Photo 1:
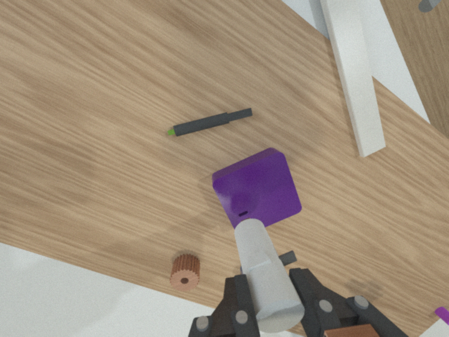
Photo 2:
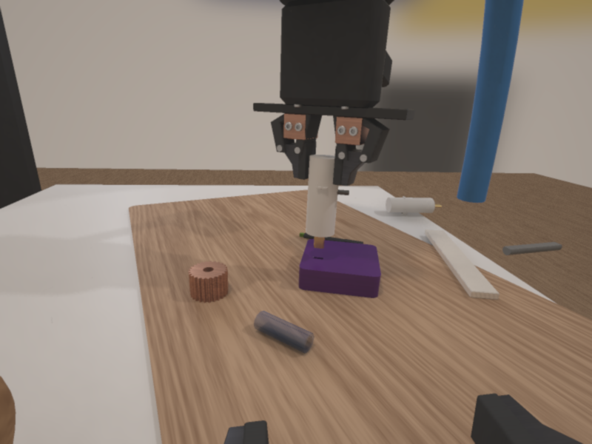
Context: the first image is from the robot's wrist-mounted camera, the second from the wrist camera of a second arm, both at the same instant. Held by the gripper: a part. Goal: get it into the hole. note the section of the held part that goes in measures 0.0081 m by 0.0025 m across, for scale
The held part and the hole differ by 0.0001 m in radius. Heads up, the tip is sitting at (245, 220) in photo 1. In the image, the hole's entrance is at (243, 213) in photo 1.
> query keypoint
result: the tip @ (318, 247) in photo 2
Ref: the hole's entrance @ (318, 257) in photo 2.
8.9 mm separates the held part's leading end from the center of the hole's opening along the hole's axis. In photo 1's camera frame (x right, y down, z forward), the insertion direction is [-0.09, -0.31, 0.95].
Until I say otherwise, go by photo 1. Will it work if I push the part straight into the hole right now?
Yes. It's lined up and straight, so guide it straight in.
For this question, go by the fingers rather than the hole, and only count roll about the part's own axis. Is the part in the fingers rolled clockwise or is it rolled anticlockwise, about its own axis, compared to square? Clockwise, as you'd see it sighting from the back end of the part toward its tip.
Anticlockwise
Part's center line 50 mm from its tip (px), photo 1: (264, 274)
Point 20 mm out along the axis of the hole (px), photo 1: (248, 228)
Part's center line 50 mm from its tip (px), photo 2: (323, 185)
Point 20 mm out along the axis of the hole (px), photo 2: (319, 234)
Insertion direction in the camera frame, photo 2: [-0.04, 0.94, 0.34]
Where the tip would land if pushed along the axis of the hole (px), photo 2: (318, 258)
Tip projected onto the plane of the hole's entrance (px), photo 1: (243, 214)
